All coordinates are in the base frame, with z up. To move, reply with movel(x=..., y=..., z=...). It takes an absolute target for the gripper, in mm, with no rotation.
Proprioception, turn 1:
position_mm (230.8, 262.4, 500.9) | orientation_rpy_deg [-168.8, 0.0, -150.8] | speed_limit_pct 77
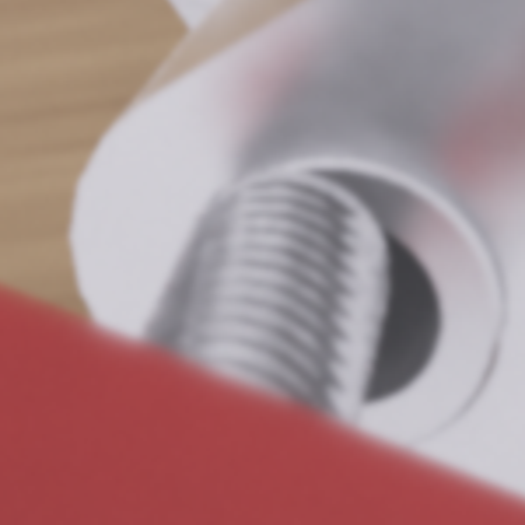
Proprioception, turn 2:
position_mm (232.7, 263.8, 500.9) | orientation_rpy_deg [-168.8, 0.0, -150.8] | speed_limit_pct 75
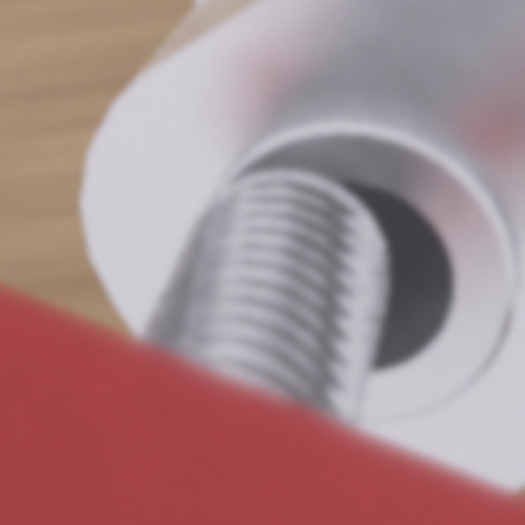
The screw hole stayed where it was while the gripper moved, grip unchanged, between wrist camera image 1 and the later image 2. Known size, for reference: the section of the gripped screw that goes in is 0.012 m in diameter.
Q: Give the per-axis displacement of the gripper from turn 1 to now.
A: (1.9, 1.4, 0.0)

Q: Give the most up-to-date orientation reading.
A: [-168.8, 0.0, -150.8]
